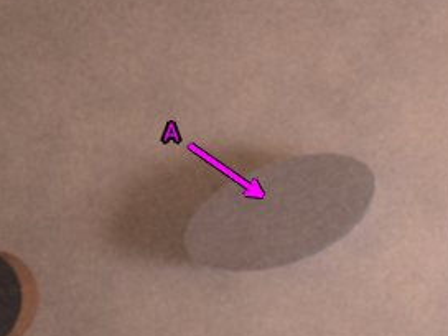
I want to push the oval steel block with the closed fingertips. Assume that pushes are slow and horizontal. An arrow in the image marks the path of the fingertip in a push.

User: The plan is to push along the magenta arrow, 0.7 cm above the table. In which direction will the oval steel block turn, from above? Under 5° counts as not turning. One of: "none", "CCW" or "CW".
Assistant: none
